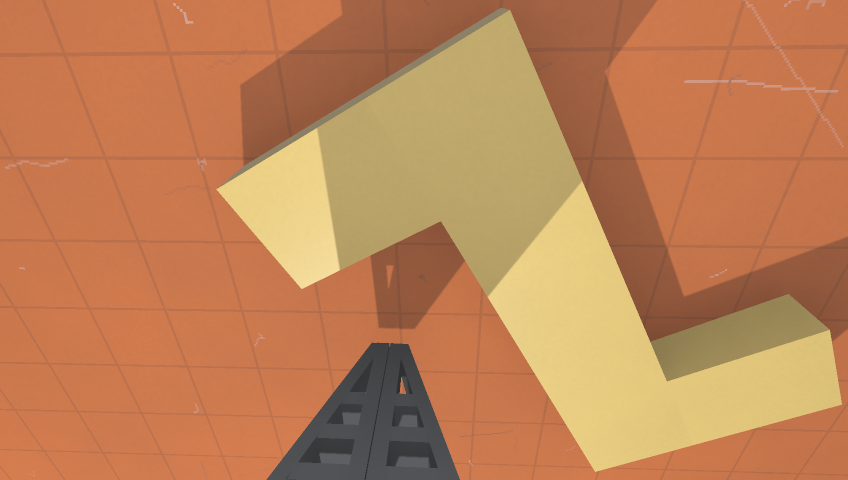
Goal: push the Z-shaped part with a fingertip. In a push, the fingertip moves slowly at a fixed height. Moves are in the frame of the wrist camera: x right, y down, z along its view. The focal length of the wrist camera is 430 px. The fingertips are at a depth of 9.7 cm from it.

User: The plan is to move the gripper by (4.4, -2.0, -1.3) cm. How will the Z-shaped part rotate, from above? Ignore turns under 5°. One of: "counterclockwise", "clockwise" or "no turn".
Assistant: no turn

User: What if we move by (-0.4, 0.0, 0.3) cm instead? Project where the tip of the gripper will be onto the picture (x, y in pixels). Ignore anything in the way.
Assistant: (374, 346)
